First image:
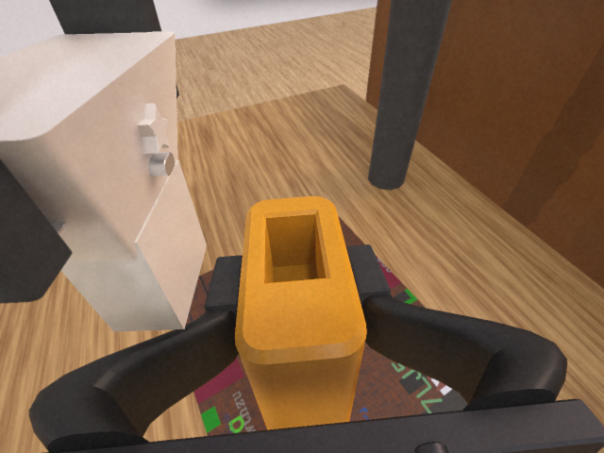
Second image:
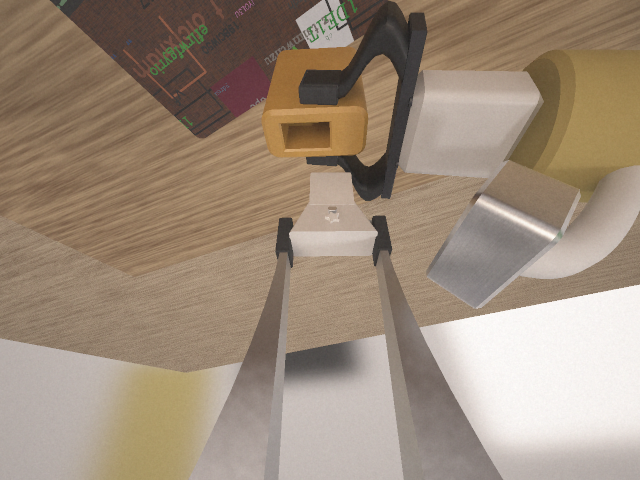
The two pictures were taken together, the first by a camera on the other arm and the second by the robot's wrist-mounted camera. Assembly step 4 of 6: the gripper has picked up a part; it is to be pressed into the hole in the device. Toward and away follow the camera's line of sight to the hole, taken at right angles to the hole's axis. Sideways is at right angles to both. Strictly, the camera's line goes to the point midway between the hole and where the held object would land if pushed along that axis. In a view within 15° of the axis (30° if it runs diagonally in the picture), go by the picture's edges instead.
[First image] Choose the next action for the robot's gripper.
Turn the part 2 degrees anticlockwise, as seen from its rear end. Move the part 31.6 mm to the right and 2.8 mm further from the camera. Then slide it straight in.

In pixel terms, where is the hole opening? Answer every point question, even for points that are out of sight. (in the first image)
[292, 242]

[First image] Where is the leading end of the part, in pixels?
[167, 286]

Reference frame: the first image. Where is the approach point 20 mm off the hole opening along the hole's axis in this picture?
[286, 177]

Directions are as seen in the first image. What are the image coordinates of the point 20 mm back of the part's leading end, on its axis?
[133, 221]

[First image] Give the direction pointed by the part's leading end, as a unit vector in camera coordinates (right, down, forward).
[0.01, 0.73, 0.68]

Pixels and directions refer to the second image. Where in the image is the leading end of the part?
[330, 181]

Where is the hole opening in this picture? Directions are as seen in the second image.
[306, 137]

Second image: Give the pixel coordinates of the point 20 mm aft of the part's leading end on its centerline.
[331, 205]

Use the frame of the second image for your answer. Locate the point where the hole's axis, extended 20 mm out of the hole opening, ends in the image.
[304, 162]

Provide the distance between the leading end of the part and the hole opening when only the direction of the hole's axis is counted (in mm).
0.5 mm

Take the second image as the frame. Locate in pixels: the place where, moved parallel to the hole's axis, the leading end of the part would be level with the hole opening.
[330, 180]

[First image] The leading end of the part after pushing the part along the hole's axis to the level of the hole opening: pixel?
[168, 287]
